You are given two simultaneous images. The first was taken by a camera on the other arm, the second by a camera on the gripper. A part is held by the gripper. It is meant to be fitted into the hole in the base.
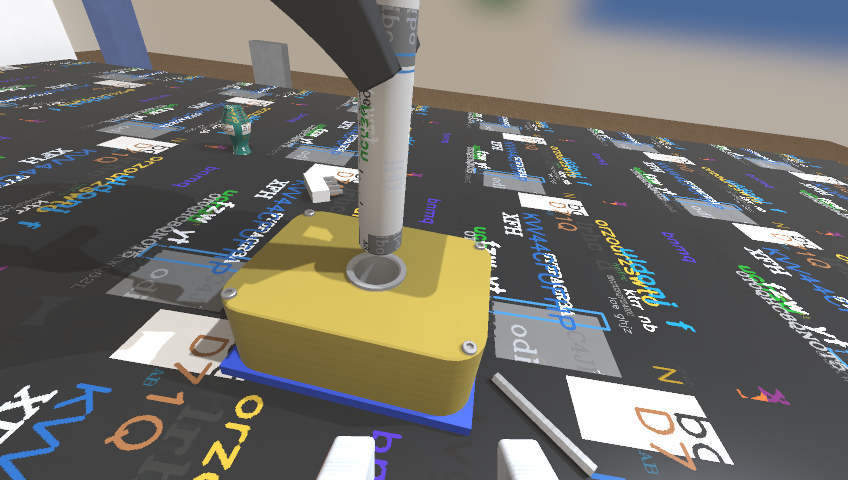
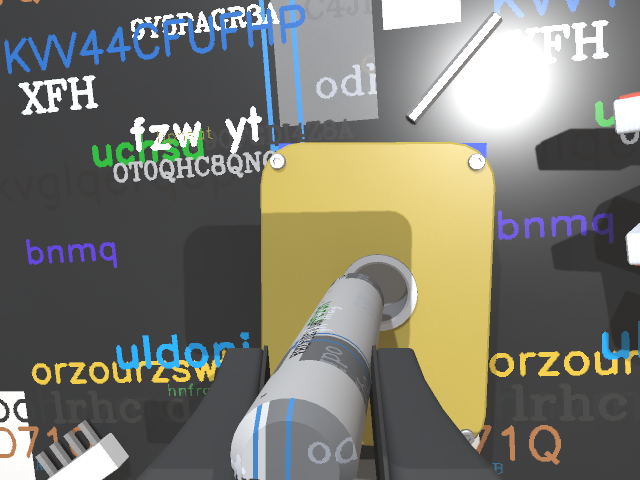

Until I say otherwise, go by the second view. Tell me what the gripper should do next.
Shift the part 6 mm to the right and 1 mm toward the top of the picture. Then slide it straight in.
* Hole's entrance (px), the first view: (376, 268)
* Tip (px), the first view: (380, 246)
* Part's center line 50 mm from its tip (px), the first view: (384, 112)
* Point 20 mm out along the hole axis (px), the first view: (378, 223)
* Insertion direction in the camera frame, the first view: [-0.10, 0.82, 0.56]
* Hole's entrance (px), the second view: (377, 293)
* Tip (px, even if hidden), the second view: (355, 299)
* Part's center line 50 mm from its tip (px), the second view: (334, 355)
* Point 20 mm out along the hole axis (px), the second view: (374, 309)
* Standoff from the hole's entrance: 6 mm
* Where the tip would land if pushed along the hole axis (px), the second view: (357, 294)
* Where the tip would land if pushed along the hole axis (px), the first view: (379, 259)

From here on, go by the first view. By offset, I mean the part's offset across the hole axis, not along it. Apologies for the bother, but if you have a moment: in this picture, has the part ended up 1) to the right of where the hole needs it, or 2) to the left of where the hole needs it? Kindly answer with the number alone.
1

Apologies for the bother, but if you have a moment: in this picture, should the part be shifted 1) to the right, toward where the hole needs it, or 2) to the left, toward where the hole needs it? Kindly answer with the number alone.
2

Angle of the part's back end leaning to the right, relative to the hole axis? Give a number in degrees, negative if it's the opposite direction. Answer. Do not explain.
0.0
